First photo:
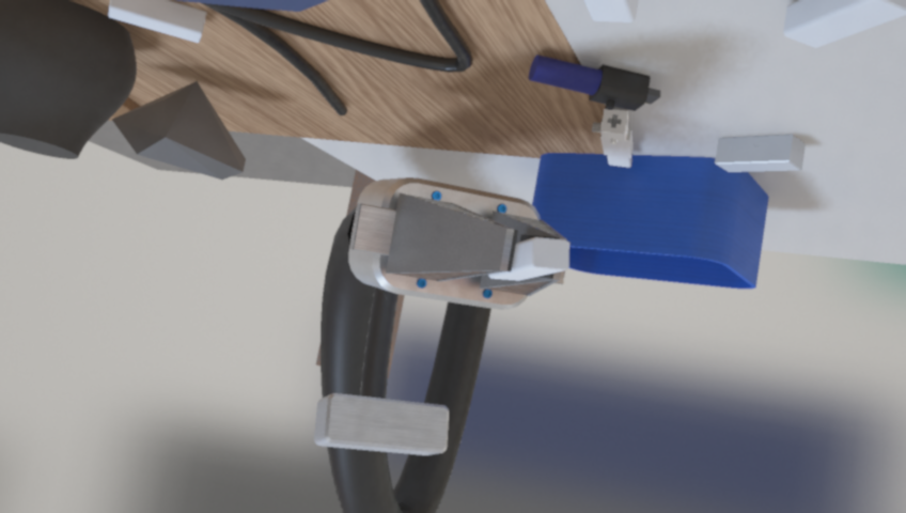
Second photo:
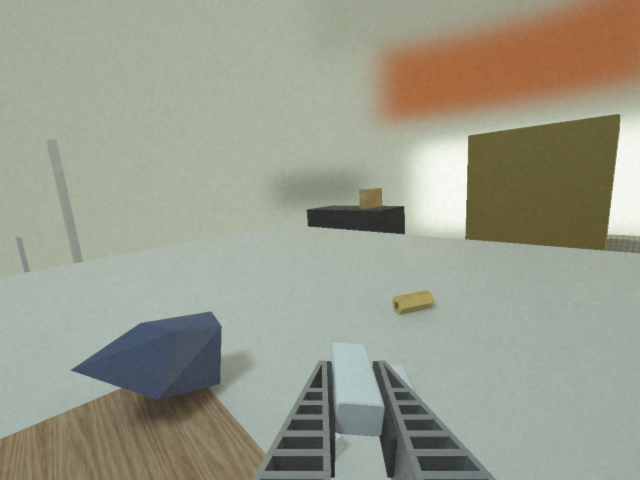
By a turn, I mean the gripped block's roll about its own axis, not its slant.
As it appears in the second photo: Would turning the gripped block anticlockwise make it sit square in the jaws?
Yes
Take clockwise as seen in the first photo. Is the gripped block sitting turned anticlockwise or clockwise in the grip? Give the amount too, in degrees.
4.7° anticlockwise
